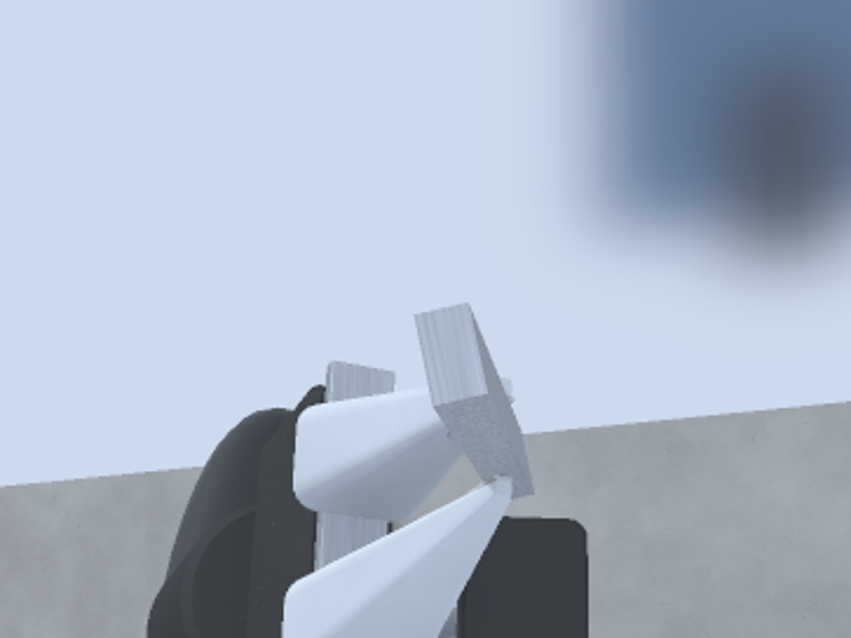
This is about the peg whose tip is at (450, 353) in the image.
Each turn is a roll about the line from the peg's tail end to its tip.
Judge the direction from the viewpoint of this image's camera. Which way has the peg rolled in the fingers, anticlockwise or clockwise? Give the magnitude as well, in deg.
Anticlockwise, 12 degrees
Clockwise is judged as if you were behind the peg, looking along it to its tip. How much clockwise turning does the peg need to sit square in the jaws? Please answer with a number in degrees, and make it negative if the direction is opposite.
-12
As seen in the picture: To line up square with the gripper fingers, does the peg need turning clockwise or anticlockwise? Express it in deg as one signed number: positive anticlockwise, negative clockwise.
-12
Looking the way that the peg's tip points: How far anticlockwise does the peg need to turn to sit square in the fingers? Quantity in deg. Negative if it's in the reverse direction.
12
